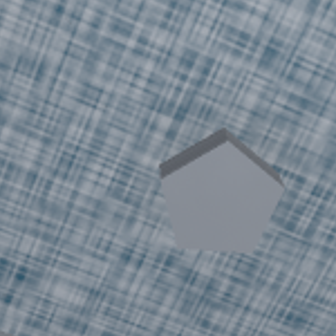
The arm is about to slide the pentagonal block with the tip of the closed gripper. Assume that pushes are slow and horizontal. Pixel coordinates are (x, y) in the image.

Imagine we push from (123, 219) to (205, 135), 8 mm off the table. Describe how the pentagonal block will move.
It slides, and turns clockwise by about 50° (seen from above).
